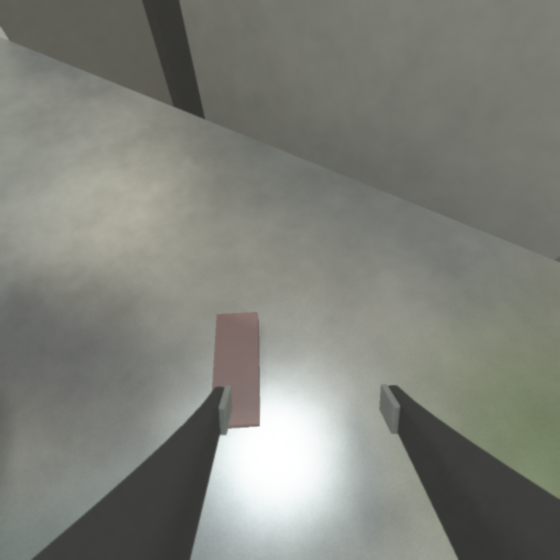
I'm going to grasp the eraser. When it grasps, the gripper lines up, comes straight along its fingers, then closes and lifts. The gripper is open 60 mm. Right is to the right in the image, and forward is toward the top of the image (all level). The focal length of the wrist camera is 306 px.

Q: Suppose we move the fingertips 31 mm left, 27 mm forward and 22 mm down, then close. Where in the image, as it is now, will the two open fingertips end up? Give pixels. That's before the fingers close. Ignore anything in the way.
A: [182, 351] and [299, 350]

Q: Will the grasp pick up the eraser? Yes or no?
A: Yes
